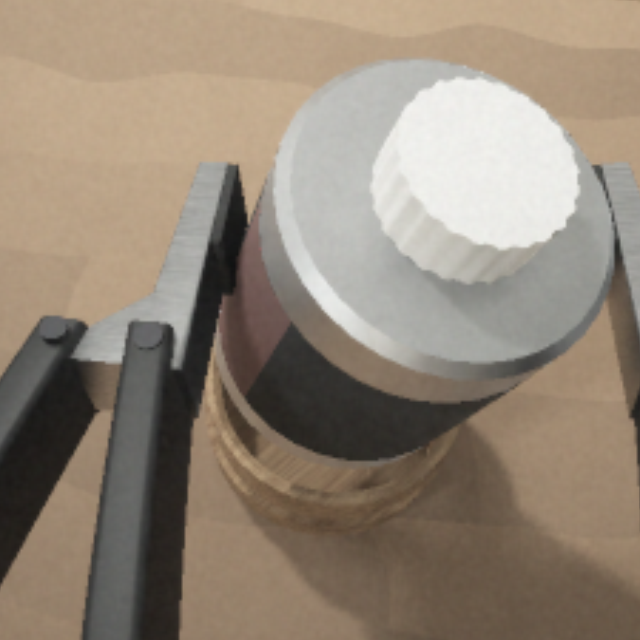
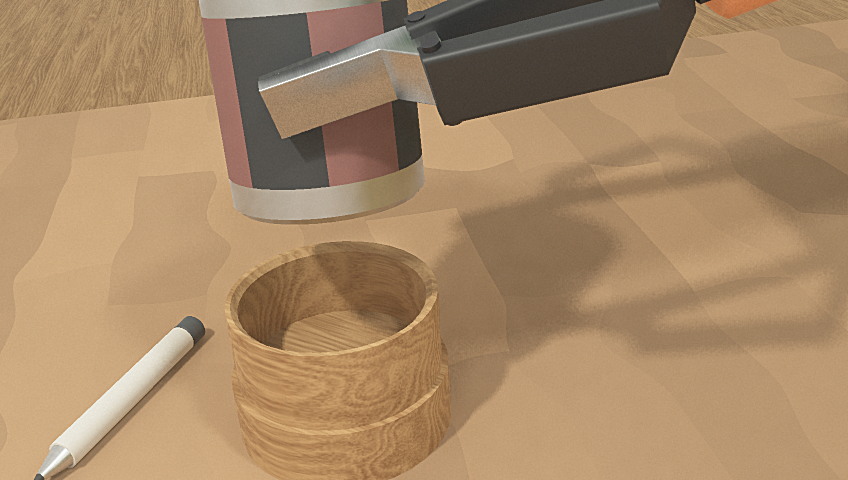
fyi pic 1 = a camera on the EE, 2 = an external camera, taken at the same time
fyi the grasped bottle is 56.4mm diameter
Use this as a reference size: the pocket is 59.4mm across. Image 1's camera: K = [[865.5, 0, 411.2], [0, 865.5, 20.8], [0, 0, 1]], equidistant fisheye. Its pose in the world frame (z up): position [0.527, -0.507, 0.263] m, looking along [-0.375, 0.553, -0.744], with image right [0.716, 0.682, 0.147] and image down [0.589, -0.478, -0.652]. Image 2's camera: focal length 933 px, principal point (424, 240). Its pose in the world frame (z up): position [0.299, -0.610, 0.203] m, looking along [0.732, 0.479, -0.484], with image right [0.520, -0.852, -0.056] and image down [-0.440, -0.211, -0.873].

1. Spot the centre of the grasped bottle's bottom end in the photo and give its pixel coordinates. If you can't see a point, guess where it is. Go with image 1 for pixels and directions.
(341, 345)
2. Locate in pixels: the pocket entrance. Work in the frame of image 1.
(338, 378)
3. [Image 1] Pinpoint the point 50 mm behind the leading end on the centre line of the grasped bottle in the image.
(418, 251)
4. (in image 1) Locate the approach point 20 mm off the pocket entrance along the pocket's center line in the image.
(344, 353)
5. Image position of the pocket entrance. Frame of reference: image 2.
(331, 293)
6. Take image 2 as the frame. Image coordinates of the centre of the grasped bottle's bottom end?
(330, 196)
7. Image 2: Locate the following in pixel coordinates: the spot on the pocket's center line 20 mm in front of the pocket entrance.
(324, 237)
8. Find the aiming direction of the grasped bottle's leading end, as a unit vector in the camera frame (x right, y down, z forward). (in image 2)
[0.10, 0.94, 0.32]
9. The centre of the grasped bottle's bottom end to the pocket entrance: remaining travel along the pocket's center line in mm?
34.0 mm
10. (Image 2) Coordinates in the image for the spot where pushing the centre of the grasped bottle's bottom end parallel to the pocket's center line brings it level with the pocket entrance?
(341, 293)
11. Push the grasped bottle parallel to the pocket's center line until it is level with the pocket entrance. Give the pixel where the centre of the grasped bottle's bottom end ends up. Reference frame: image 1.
(331, 388)
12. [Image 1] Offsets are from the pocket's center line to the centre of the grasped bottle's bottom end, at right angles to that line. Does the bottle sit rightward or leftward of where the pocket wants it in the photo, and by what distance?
Leftward, 0.9 mm
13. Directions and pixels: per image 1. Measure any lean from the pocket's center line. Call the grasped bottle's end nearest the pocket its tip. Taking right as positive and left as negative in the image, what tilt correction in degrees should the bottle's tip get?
10°
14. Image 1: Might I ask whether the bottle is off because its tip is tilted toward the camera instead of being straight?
Yes
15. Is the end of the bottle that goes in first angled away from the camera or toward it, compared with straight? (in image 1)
toward
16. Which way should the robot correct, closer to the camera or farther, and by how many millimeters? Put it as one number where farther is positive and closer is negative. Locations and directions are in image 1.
+3.2 mm
